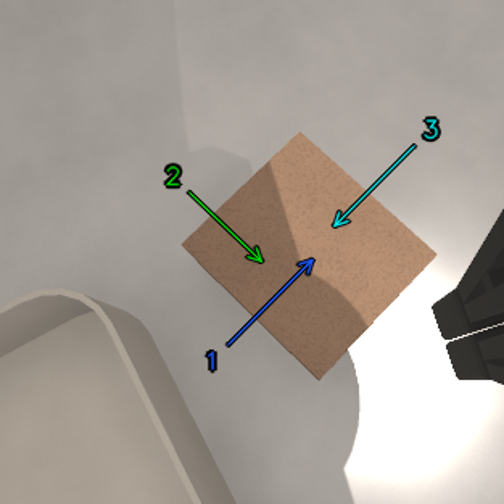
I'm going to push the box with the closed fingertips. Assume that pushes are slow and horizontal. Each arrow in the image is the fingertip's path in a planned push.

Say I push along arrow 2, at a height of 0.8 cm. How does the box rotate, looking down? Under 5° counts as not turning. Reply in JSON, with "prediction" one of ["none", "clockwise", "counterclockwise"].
{"prediction": "counterclockwise"}
